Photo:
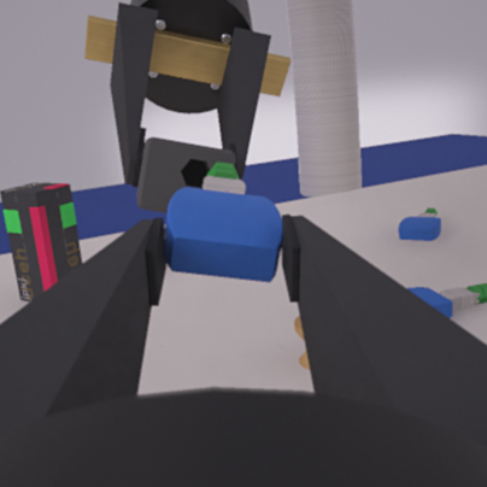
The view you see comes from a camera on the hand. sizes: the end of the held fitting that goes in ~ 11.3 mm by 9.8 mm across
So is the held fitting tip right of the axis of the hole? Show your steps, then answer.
Tip at (223, 175), hole at (196, 173)
Gap along the axis ≈ 8.0 mm
Pushed straight in, it lands at (220, 174)
Its miss has a component of 23.7 px right
Scale that way ≈ 2.68 px/mm
Offset = 23.7 / 2.68 = 8.8 mm
=> Yes
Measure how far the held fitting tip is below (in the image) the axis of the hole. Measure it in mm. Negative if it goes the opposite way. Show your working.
Tip at (223, 175), hole at (196, 173)
Gap along the axis ≈ 8.0 mm
Pushed straight in, it lands at (220, 174)
Its miss has a component of 1.1 px down in the image
Scale that way ≈ 2.71 px/mm
Offset = 1.1 / 2.71 = 0.4 mm
=> 0.4
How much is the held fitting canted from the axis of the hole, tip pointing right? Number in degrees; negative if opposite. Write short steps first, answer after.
Tip at (223, 175)
50 mm back along its center line: (223, 226)
If it were straight, that would be at (248, 186)
The difference has a component of 24.2 px left
At about 3.54 px/mm, that's 24.2 / 3.54 = 6.8 mm
Its back end leans asin(6.8 / 50) = 8° that way, so its tip points right
=> 8
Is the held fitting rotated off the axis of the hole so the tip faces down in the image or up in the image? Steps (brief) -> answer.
Tip at (223, 175)
50 mm back along its center line: (223, 226)
If it were straight, that would be at (248, 186)
The difference has a component of 40.2 px down in the image
At about 3.57 px/mm, that's 40.2 / 3.57 = 11.3 mm
Its back end leans asin(11.3 / 50) = 13° that way, so its tip points up in the image
=> Up
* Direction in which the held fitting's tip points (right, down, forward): [-0.03, -0.37, 0.93]
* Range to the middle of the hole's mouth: 22.0 cm
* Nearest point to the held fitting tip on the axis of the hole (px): (198, 174)
